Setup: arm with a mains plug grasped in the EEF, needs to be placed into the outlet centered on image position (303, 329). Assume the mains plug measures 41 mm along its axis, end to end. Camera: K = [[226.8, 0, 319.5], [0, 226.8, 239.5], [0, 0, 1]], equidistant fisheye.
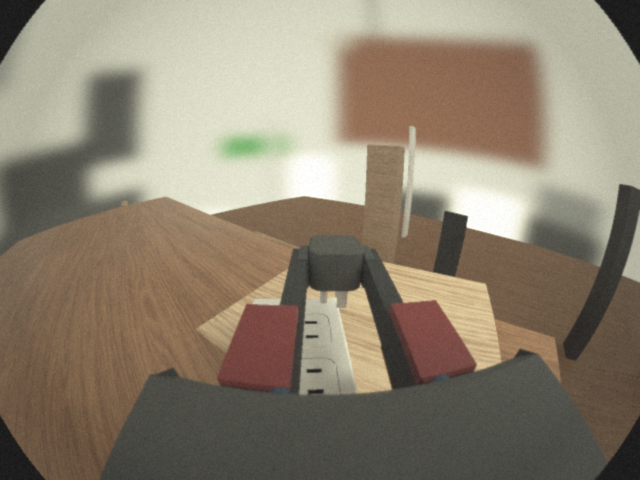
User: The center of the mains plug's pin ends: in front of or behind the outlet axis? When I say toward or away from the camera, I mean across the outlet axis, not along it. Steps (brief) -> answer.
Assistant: Lower end at (332, 302), outlet at (303, 329)
Gap along the axis ≈ 7.6 mm
Pushed straight in, it lands at (332, 311)
Its miss has a component of 18.5 px away from the viewer
Scale that way ≈ 1.02 px/mm
Offset = 18.5 / 1.02 = 18.1 mm
So: Behind
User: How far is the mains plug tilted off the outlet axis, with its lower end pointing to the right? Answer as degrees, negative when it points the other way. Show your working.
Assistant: Lower end at (332, 302)
30 mm back along its center line: (334, 259)
If it were straight, that would be at (334, 260)
The difference has a component of 0.5 px to the right
At about 1.7 px/mm, that's 0.5 / 1.7 = 0.3 mm
Its top leans asin(0.3 / 30) = 1° that way, so its lower end points to the left
So: -1
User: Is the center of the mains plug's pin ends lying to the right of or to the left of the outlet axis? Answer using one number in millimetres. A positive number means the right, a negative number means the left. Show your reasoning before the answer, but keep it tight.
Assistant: Lower end at (332, 302), outlet at (303, 329)
Gap along the axis ≈ 7.6 mm
Pushed straight in, it lands at (332, 311)
Its miss has a component of 28.8 px to the right
Scale that way ≈ 1.59 px/mm
Offset = 28.8 / 1.59 = 18.1 mm
So: 18.1
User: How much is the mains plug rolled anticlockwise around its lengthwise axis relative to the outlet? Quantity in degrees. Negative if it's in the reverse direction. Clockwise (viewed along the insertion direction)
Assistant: -4
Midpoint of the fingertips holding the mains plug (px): (334, 259)
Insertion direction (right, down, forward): [-0.01, 0.94, 0.35]
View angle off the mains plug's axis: 56°
